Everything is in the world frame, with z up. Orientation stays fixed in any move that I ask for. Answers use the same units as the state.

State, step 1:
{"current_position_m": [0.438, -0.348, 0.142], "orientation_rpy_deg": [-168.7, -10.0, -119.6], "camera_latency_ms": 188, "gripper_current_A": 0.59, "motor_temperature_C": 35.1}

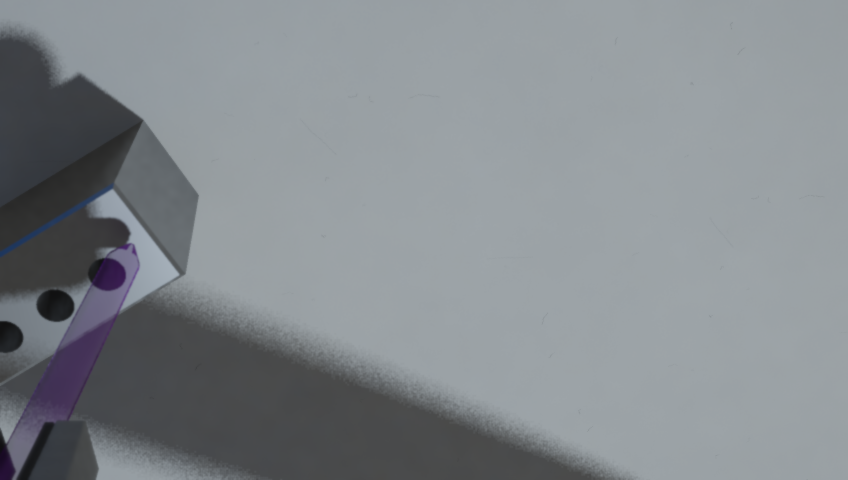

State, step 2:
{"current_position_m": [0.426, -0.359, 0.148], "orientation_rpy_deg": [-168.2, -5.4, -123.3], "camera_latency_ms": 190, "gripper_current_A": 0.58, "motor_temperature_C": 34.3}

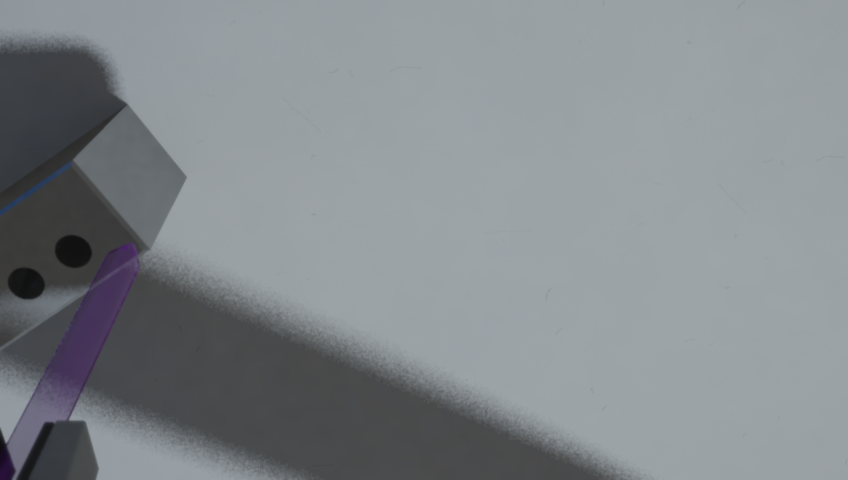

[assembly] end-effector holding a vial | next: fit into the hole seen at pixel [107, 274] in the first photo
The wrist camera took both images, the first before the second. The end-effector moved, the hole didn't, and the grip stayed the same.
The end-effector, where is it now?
[0.426, -0.359, 0.148]
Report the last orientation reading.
[-168.2, -5.4, -123.3]
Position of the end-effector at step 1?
[0.438, -0.348, 0.142]
